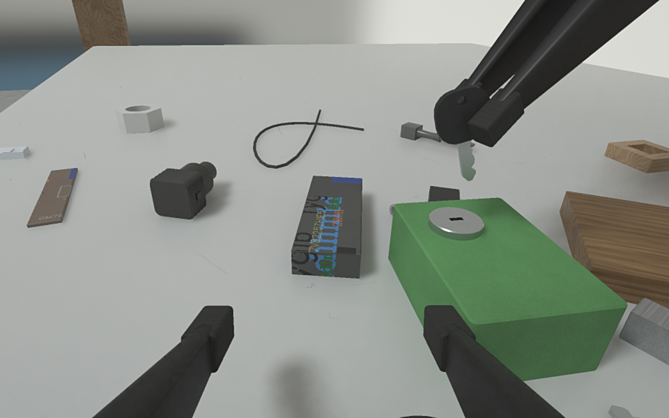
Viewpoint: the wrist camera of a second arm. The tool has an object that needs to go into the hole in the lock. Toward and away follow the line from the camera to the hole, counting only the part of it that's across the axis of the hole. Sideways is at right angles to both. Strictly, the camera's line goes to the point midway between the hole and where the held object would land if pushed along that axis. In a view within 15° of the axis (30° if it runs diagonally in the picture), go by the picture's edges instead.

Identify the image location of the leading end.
(469, 179)

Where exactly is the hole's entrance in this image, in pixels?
(456, 219)

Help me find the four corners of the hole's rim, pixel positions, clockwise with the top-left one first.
(448, 218), (461, 217), (464, 220), (450, 220)

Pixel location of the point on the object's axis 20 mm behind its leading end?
(465, 139)

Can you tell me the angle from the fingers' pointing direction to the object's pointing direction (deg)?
70

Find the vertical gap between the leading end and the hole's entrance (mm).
20.0

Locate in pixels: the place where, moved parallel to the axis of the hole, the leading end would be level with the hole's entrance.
(461, 218)

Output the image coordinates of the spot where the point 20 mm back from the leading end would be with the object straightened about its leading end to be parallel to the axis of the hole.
(478, 136)

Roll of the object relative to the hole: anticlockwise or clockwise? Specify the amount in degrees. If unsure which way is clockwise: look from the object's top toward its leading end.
Unclear from this view: somewhere between 15° clockwise and 18° anticlockwise. I'd look again from closer, or from another side.

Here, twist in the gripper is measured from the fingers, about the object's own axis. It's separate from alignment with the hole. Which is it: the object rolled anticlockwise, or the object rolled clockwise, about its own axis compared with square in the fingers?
Clockwise

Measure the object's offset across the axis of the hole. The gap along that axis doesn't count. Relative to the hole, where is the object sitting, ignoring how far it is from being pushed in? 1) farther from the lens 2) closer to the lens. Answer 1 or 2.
1

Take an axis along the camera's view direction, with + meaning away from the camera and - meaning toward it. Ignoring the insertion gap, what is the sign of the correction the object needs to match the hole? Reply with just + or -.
-

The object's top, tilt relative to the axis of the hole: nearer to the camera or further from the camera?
Nearer

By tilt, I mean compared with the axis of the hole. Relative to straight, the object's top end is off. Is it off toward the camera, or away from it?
toward

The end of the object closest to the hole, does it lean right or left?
It leans right.
